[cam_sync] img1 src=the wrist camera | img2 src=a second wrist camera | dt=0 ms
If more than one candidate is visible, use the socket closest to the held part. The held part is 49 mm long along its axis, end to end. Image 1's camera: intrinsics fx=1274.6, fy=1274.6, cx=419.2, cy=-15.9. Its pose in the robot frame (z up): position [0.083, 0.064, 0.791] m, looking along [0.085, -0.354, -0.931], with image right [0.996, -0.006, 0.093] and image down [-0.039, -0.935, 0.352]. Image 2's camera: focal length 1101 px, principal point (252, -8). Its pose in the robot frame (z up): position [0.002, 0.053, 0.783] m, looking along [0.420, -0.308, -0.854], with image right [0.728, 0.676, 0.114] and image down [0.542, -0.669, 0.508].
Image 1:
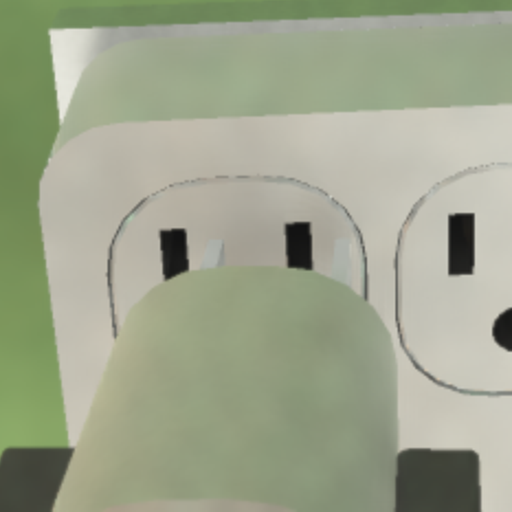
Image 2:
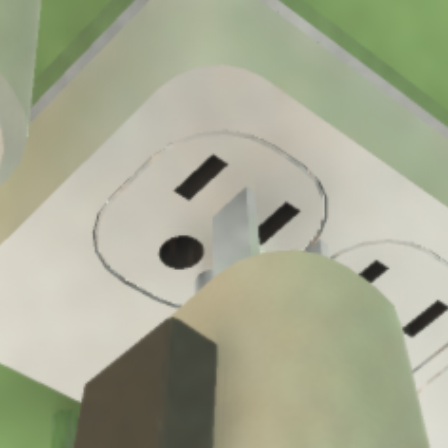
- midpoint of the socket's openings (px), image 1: (240, 299)
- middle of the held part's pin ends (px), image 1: (283, 307)
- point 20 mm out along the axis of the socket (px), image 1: (231, 428)
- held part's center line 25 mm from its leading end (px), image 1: (253, 480)
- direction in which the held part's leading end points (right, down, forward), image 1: [0.00, -0.35, 0.94]
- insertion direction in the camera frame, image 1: [-0.09, -0.35, 0.93]
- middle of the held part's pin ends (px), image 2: (243, 253)
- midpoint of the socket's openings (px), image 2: (211, 225)
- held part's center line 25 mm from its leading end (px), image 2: (252, 406)
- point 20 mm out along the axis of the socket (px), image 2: (225, 346)
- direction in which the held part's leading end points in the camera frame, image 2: [-0.05, -0.45, 0.89]
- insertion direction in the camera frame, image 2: [-0.11, -0.51, 0.85]
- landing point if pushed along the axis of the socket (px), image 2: (240, 238)
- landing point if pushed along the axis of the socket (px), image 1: (283, 291)

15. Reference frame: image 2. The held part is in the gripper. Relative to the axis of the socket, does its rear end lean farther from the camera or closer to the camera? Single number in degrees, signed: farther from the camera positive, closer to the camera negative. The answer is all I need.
-4

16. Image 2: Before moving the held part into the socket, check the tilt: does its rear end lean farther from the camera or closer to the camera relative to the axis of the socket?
closer

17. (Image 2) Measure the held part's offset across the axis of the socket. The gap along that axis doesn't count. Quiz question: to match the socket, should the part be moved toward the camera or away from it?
Toward it

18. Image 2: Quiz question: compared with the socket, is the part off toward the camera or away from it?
Away from it

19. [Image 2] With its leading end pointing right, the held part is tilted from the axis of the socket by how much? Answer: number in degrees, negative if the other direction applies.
3
